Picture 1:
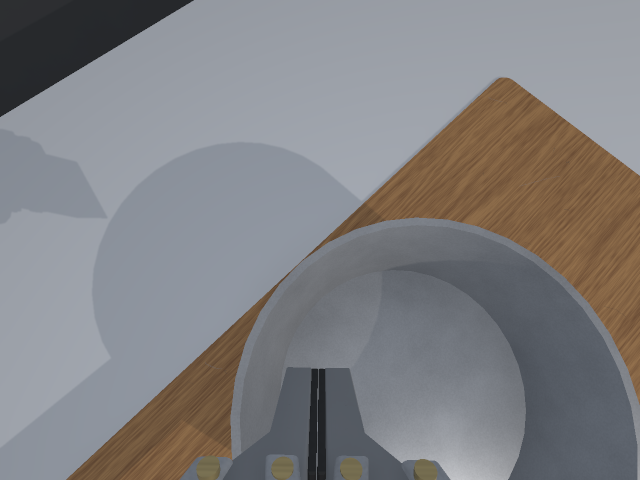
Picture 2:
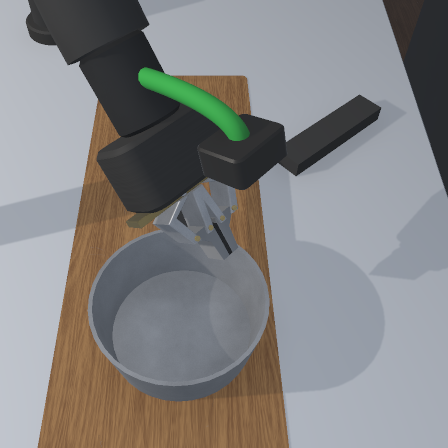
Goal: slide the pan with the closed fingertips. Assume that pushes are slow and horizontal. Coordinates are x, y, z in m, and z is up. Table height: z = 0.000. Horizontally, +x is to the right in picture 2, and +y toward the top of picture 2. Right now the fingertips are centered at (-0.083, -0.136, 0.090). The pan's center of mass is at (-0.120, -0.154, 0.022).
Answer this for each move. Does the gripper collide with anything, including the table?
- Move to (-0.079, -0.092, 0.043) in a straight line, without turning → Yes
